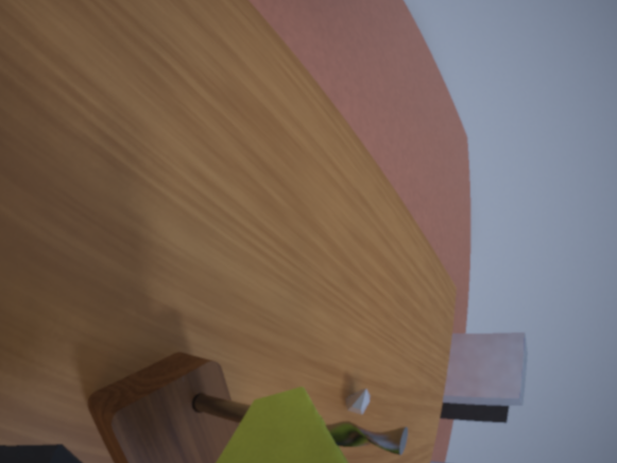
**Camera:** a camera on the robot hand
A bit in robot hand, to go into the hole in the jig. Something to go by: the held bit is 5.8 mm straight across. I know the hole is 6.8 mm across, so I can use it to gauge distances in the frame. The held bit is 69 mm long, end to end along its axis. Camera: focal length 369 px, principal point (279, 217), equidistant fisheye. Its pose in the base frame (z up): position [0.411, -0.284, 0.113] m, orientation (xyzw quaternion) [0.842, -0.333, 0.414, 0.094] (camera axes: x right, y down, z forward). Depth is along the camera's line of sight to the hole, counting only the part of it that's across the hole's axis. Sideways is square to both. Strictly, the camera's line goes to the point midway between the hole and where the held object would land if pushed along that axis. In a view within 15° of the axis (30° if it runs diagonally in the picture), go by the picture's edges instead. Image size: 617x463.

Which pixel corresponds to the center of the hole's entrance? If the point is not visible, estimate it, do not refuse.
(200, 402)
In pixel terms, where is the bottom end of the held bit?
(201, 402)
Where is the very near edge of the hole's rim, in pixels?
(193, 399)
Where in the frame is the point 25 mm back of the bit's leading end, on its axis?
(252, 416)
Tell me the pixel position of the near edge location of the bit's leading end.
(196, 400)
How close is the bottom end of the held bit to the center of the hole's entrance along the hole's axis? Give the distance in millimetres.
1.6 mm
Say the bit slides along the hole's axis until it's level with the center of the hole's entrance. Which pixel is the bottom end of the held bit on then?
(198, 401)
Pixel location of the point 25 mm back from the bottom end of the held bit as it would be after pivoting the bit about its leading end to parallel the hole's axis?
(259, 423)
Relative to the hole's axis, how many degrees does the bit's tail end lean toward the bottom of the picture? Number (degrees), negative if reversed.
-3
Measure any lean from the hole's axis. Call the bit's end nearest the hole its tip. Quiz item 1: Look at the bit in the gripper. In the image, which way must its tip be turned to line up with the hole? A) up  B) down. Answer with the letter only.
A
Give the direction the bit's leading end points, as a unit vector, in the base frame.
[-0.03, -0.14, -0.99]
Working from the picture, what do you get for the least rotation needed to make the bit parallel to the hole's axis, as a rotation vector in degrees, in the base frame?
[8, -1, 0]
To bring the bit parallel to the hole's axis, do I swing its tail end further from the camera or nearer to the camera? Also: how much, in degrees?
7° further
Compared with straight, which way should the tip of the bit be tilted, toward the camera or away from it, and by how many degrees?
Toward the camera, 7°
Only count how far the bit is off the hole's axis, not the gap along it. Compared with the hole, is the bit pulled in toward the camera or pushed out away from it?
Pulled in
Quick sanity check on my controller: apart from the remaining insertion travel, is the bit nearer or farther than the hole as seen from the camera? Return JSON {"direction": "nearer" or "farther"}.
{"direction": "nearer"}
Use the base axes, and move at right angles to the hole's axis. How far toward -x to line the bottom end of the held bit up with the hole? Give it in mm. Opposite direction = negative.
0.0
